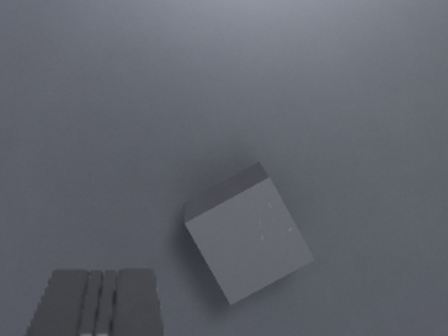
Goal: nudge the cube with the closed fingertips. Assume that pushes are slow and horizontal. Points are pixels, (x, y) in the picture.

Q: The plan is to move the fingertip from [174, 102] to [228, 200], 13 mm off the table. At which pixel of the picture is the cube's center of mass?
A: [245, 229]

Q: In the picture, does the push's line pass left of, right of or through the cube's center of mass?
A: Through it

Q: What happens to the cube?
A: It slides along with almost no turn.
